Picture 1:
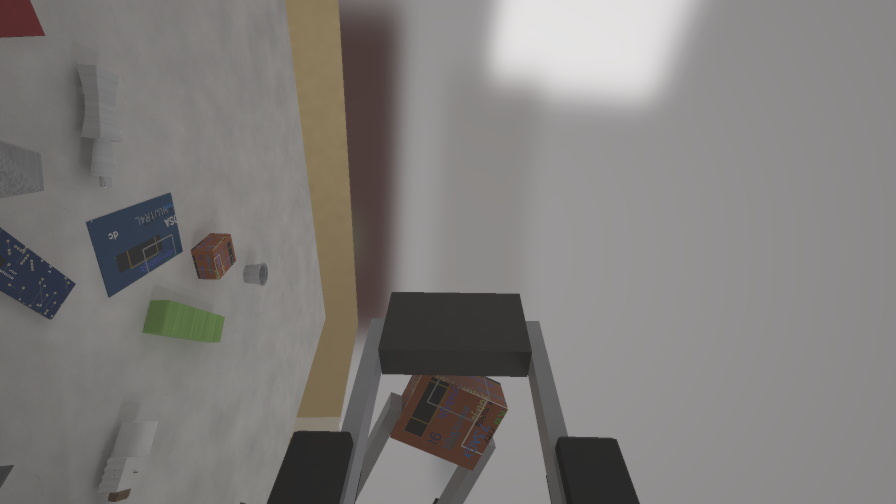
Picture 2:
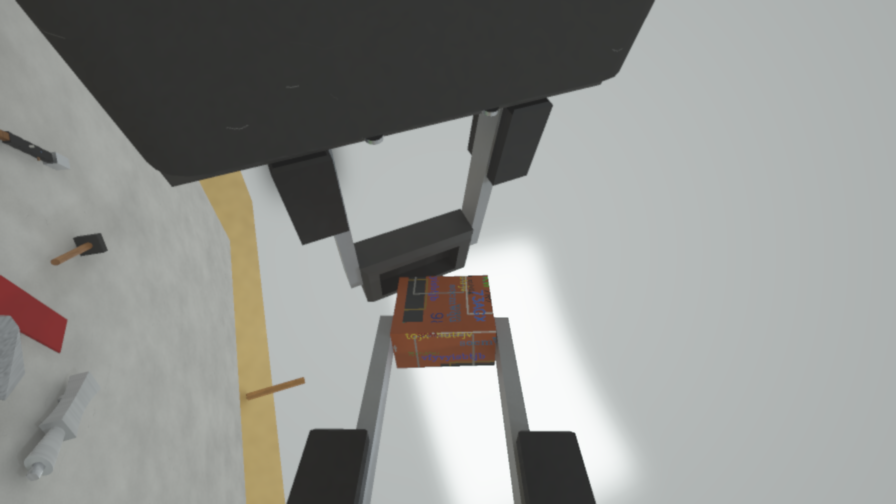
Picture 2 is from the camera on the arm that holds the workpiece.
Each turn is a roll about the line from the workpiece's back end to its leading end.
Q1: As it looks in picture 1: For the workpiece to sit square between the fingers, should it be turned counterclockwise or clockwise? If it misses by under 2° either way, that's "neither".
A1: Counterclockwise
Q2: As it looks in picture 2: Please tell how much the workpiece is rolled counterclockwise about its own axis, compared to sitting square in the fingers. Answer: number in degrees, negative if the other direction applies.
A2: 3
